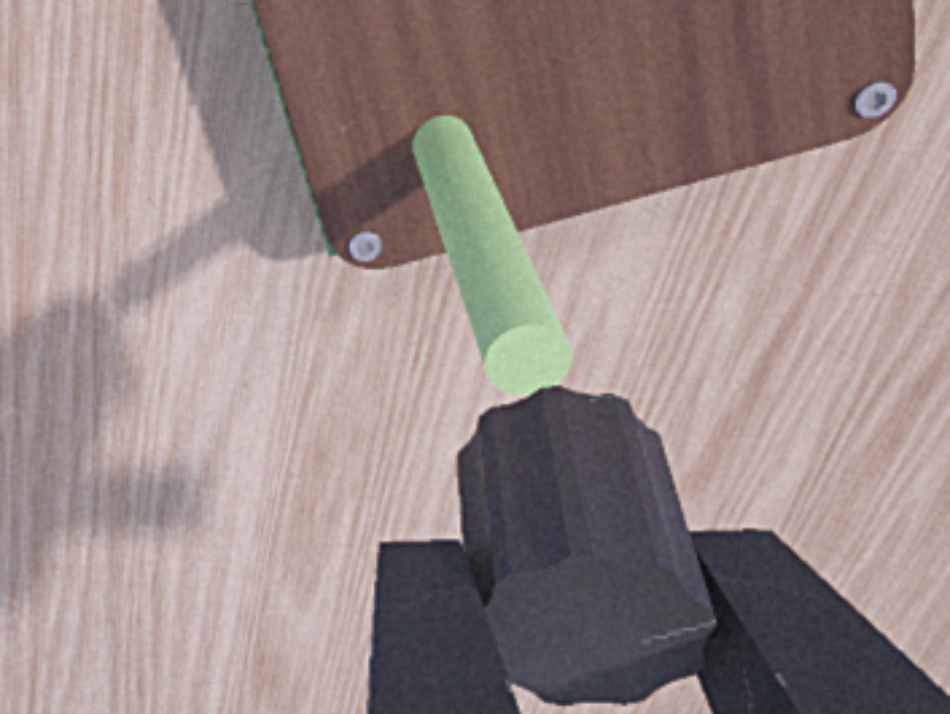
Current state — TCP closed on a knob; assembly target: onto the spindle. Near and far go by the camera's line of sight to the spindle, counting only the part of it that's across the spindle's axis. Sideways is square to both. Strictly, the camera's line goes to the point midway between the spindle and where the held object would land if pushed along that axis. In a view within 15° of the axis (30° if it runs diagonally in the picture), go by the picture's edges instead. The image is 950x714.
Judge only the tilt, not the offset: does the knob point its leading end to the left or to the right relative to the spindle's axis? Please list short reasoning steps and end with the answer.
Leading end at (556, 459)
20 mm back along its center line: (587, 630)
If it were straight, that would be at (616, 616)
The difference has a component of 32.5 px to the left
At about 14.08 px/mm, that's 32.5 / 14.08 = 2.3 mm
Its tail end leans asin(2.3 / 20) = 7° that way, so its leading end points to the right
Answer: right
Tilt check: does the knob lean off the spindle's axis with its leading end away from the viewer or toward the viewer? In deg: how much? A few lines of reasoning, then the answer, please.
If it were straight, the knob would be seen about 38° from end-on
It's seen about 41° from end-on
Its tail end leans 41 - 38 = 3° away from the viewer, so its leading end points toward the viewer
Answer: toward, 3°
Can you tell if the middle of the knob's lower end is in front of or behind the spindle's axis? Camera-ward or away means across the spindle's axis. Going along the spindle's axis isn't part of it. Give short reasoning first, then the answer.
Leading end at (556, 459), spindle at (528, 360)
Gap along the axis ≈ 14.8 mm
Pushed straight on, it lands at (524, 374)
Its miss has a component of 11.3 px away from the viewer
Scale that way ≈ 8.3 px/mm
Offset = 11.3 / 8.3 = 1.4 mm
Answer: behind
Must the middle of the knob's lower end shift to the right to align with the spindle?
yes
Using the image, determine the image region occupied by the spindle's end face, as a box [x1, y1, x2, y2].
[485, 324, 571, 395]
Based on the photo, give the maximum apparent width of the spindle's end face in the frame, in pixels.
88 px
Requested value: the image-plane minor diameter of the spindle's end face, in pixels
69 px
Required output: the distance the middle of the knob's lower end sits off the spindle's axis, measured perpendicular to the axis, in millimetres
1.6 mm
